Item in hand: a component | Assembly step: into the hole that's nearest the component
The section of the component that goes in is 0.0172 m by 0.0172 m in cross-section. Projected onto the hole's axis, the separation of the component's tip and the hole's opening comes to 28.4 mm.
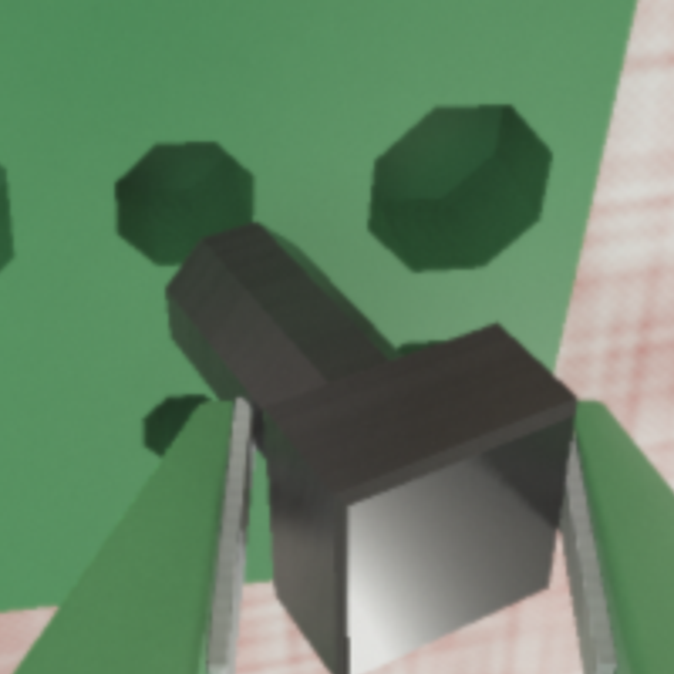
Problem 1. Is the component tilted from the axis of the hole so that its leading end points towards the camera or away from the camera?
towards
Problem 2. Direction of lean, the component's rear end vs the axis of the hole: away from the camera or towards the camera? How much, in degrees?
away, 4°
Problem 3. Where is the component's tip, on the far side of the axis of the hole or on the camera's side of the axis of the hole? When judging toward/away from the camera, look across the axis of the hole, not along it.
camera's side
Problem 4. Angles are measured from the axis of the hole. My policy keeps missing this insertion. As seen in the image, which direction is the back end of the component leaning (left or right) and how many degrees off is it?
Right, 16 degrees
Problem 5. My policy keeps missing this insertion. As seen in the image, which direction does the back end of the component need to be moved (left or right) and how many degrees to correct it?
Left, 16 degrees
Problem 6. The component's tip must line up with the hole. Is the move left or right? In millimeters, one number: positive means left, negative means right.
3
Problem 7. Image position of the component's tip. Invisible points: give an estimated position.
(234, 291)
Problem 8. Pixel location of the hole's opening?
(185, 205)
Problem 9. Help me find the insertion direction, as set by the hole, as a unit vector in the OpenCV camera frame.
[-0.23, -0.65, 0.72]
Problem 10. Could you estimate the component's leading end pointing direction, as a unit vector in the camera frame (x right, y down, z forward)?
[-0.49, -0.59, 0.64]
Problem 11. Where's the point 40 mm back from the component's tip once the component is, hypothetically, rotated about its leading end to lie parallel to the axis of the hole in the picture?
(305, 520)
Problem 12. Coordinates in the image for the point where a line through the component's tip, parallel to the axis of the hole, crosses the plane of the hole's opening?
(197, 173)
